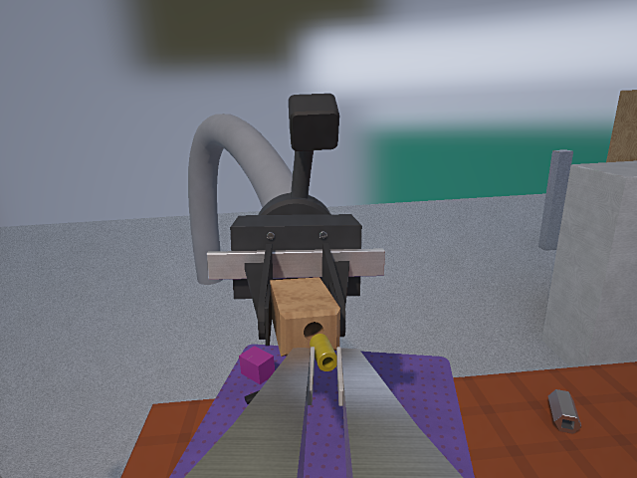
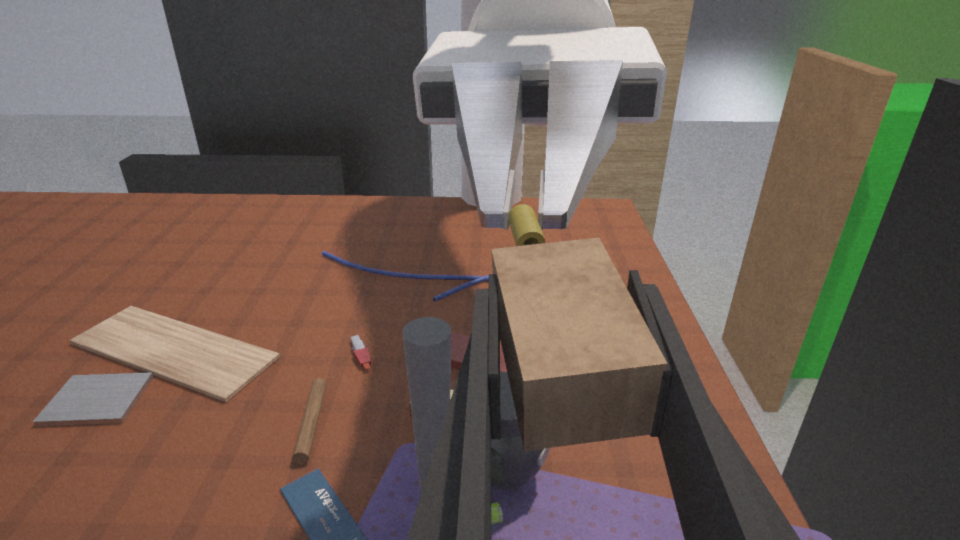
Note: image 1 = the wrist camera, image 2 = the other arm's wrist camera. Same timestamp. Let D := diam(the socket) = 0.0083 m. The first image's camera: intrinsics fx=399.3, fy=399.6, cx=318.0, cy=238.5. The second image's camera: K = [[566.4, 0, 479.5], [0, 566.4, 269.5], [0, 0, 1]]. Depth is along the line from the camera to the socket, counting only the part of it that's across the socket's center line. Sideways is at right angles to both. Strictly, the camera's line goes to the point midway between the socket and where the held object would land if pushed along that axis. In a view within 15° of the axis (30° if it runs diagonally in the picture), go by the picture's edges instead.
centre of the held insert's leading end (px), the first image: [319, 342]
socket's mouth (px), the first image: [313, 331]
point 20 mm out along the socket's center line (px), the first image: [324, 356]
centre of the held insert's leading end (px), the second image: [531, 244]
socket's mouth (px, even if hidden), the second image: [539, 268]
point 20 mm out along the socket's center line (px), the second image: [524, 225]
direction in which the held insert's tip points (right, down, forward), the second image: [0.12, 0.58, -0.81]
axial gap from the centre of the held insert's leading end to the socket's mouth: 10.2 mm
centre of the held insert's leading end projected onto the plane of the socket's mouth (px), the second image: [539, 267]
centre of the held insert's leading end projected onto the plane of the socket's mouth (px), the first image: [313, 330]
